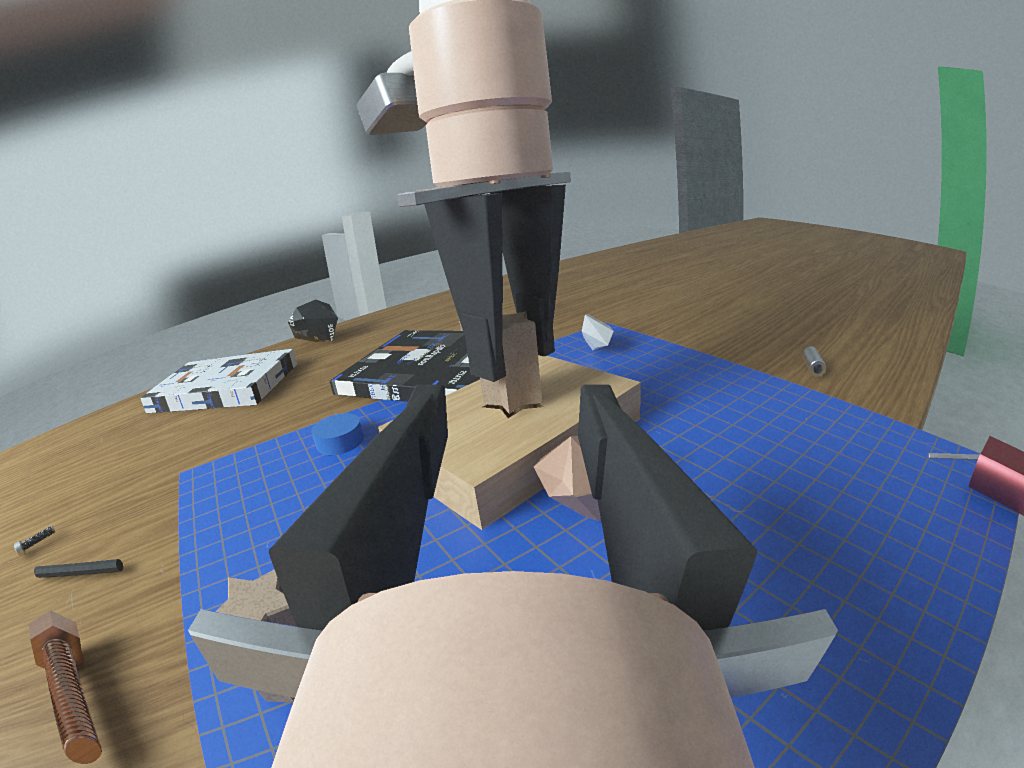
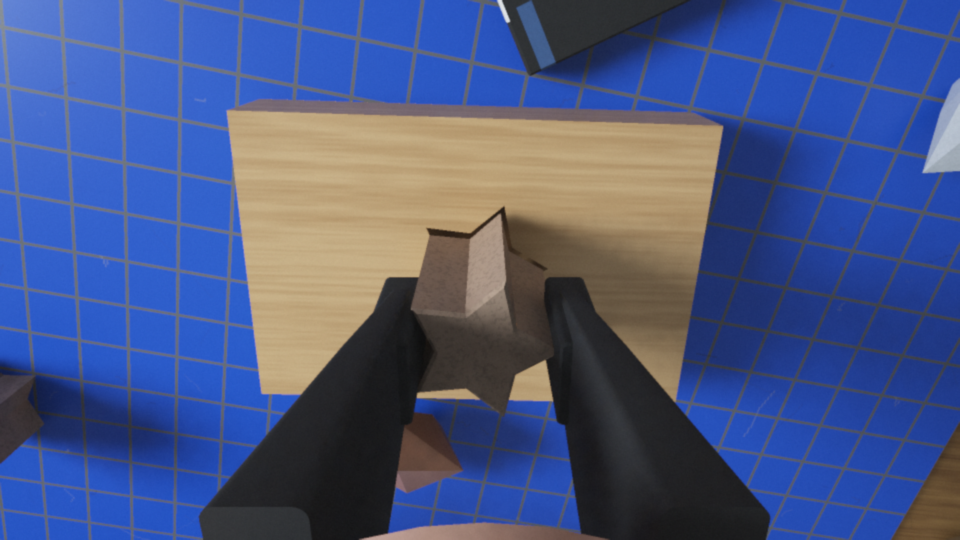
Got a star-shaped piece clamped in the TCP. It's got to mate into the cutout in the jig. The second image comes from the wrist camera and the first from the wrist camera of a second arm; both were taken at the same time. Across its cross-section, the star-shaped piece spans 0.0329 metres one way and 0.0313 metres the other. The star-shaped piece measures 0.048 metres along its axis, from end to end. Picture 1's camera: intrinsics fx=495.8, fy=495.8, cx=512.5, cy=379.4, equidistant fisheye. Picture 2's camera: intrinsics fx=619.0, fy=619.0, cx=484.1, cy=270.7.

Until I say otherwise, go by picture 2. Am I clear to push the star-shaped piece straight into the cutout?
Yes. It's lined up and straight, so push it straight in.
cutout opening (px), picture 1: x=514, y=402
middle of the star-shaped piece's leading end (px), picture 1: x=514, y=400
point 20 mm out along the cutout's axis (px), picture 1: x=510, y=369
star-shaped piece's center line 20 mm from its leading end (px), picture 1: x=510, y=367
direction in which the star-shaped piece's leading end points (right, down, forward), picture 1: [0.10, 0.91, 0.41]
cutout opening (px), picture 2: x=480, y=267
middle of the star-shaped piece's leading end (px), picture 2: x=480, y=268
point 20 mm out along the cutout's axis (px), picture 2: x=480, y=296
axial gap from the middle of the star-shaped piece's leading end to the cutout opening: 1.3 mm
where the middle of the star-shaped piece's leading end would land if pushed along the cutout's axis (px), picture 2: x=480, y=267
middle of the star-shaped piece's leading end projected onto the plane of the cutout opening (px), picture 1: x=514, y=402
